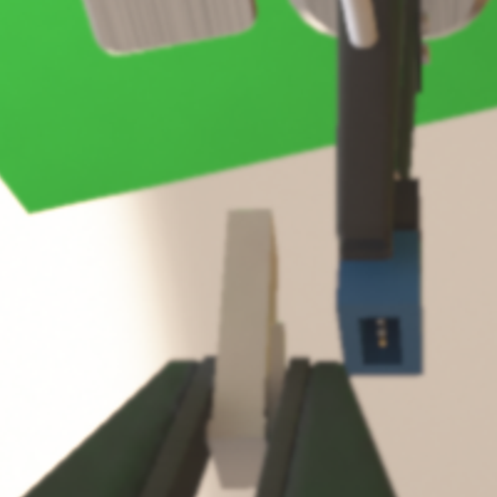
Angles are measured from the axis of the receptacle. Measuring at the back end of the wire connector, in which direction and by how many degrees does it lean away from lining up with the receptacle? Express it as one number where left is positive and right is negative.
-3.7°
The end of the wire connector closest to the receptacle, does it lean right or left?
It leans left.
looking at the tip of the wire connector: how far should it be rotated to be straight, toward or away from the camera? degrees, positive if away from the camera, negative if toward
+4.4°
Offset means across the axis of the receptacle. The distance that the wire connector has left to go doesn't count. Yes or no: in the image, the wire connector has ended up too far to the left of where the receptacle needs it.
Yes
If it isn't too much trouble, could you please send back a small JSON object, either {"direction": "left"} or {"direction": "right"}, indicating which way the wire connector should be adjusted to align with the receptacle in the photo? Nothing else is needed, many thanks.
{"direction": "right"}
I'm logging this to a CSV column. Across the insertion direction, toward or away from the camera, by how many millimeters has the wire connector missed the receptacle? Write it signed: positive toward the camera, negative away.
21
